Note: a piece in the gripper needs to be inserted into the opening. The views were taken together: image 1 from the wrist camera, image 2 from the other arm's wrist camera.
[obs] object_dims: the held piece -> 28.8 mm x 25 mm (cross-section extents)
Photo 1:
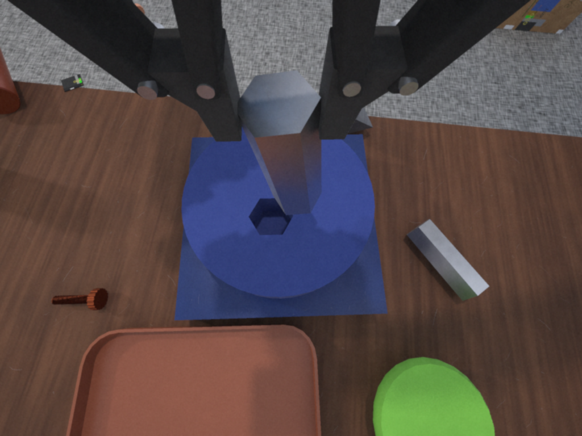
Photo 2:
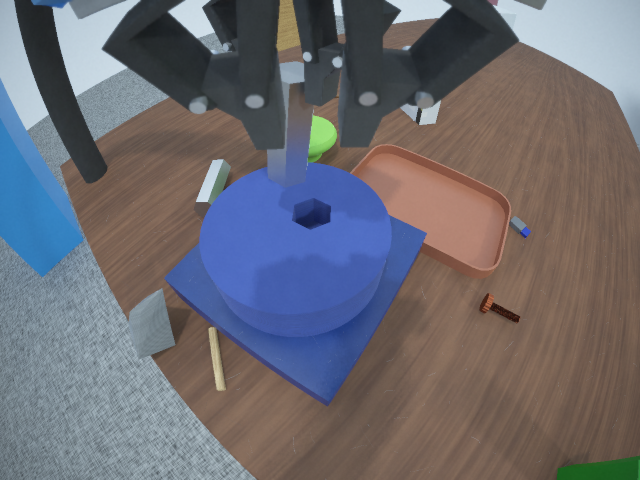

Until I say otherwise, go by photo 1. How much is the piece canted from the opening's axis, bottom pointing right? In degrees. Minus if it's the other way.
8
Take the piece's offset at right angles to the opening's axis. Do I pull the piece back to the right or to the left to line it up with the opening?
left
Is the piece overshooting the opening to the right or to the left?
right
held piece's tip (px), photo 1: [297, 194]
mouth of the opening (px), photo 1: [271, 216]
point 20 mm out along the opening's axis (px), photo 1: [269, 205]
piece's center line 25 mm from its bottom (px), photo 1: [292, 174]
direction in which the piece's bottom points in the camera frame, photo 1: [0.13, 0.30, 0.95]
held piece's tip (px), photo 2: [287, 172]
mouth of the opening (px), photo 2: [311, 213]
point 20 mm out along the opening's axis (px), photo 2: [311, 193]
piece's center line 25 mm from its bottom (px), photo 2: [289, 143]
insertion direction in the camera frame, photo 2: [0.01, 0.61, 0.80]
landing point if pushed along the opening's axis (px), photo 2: [291, 205]
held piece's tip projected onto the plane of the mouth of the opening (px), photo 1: [295, 213]
